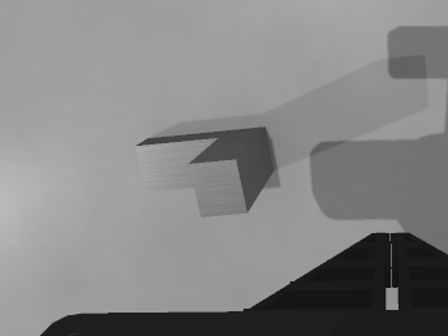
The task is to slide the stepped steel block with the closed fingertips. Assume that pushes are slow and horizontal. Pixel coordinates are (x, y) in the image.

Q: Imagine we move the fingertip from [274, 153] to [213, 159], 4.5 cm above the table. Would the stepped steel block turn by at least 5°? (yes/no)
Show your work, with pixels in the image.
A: In the image, it goes mostly left.
The center of mass is at [217, 165]. Projected to the push's height, it's at [200, 182].
The push's line passes above the center of mass.
Pushing left, above the center of mass, turns it counterclockwise.
Answer: yes
